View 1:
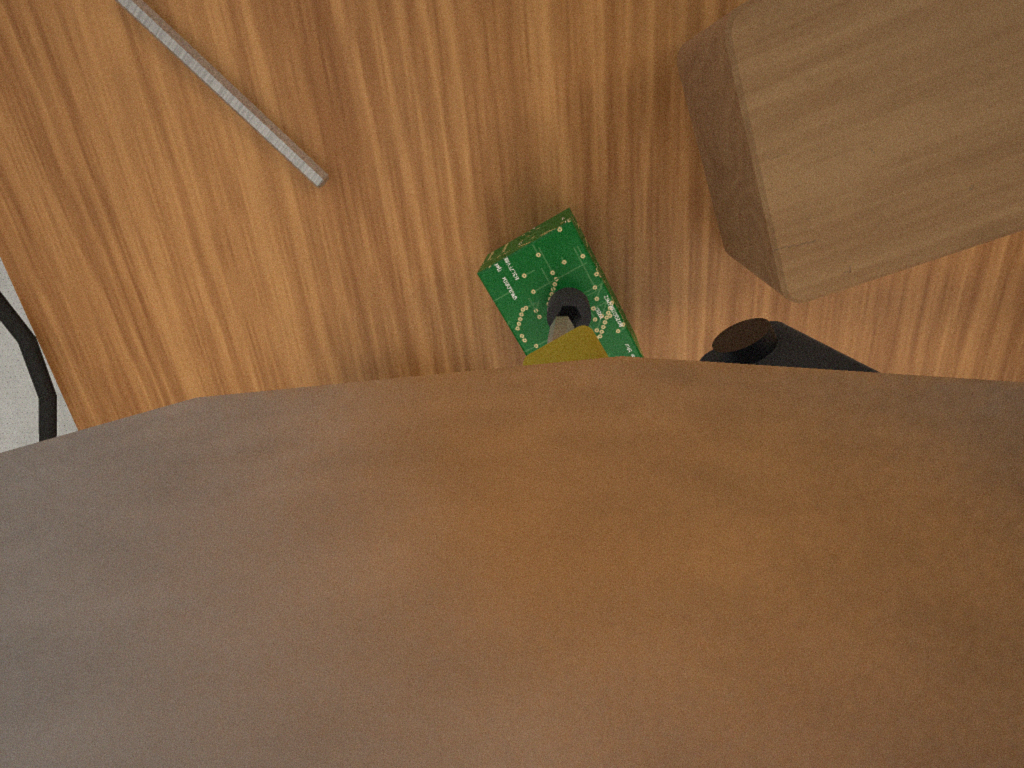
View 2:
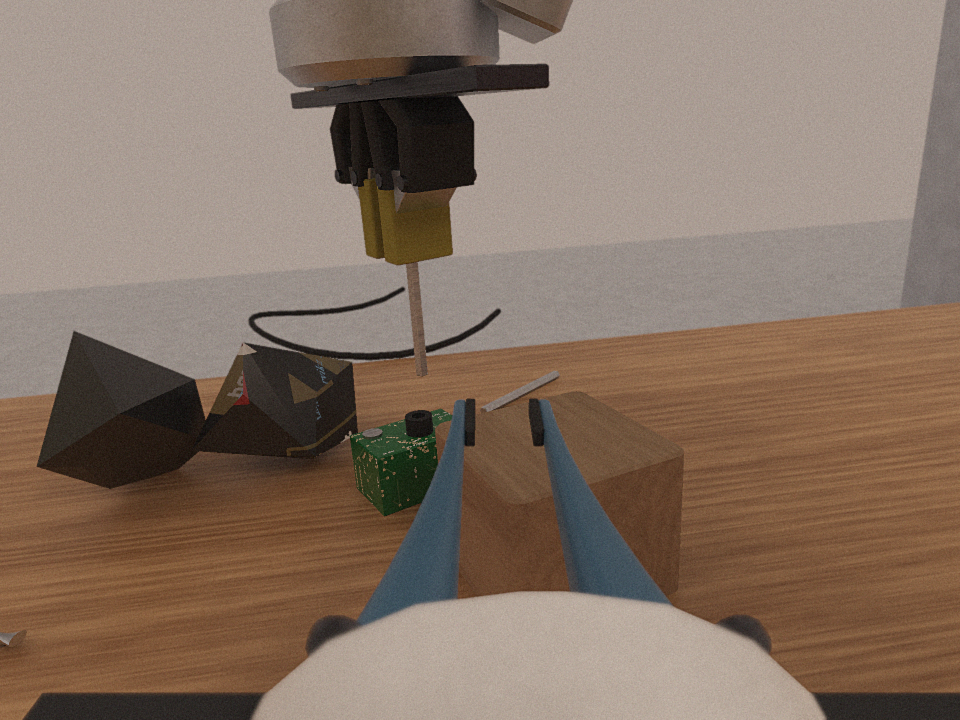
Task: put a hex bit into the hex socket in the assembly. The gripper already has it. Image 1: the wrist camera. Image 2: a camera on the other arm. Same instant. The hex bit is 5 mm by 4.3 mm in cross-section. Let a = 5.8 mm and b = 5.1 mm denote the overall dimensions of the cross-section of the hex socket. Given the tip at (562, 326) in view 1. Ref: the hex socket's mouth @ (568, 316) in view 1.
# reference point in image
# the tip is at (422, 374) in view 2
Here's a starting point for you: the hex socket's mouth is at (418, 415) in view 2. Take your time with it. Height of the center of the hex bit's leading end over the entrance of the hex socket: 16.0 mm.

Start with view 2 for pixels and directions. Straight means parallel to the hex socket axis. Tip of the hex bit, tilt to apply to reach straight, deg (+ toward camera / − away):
-3°

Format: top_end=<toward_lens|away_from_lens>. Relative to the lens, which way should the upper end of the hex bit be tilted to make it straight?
top_end=toward_lens

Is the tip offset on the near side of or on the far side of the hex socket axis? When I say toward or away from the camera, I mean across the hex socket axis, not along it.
Far side

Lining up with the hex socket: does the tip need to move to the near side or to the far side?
Near side
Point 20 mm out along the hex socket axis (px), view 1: (570, 345)
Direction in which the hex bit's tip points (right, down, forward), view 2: [0.06, 0.96, 0.28]
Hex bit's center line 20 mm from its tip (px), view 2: (417, 323)
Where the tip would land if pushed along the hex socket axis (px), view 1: (561, 304)
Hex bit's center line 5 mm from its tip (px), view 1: (561, 333)
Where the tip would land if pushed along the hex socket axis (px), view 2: (425, 413)

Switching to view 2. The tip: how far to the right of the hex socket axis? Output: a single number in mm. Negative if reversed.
3

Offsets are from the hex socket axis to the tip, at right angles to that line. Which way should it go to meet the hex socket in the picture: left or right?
Left
